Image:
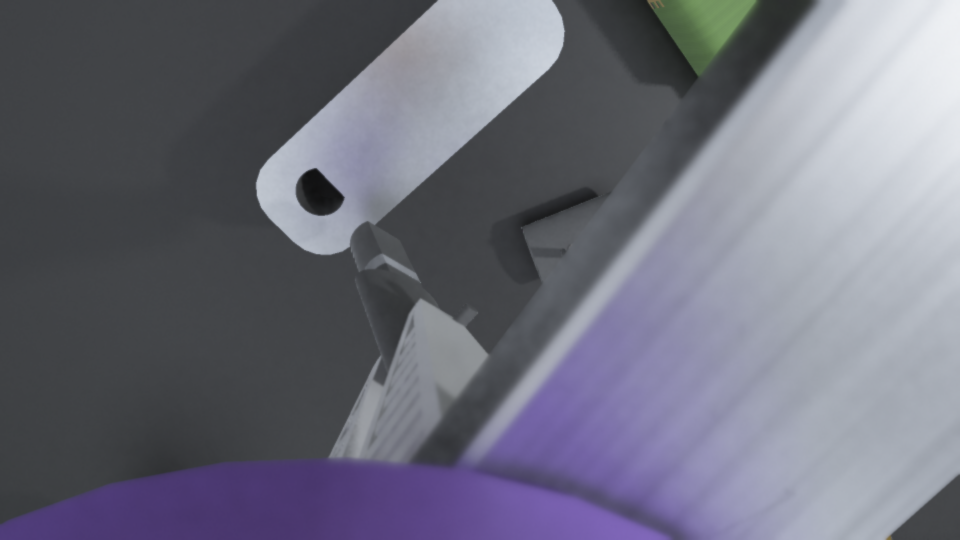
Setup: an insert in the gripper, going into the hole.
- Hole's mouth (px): (320, 192)
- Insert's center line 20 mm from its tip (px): (403, 307)
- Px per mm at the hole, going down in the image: 5.3
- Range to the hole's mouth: 12.9 cm
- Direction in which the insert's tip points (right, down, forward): [-0.34, -0.54, 0.77]
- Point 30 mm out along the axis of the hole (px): (294, 232)
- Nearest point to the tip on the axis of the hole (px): (310, 207)
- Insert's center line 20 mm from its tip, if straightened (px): (368, 276)
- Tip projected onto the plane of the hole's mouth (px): (377, 222)
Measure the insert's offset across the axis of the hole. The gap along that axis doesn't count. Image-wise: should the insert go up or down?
Up
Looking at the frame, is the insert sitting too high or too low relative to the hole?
Too low
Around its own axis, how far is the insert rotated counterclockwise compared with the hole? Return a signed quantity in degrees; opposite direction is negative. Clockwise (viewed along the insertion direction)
9
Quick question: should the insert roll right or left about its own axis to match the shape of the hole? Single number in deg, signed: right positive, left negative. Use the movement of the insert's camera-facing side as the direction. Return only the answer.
9
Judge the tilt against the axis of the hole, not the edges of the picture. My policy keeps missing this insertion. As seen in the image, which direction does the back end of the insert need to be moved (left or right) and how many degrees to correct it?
Left, 14 degrees
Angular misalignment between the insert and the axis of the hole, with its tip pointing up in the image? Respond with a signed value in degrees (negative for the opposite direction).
16
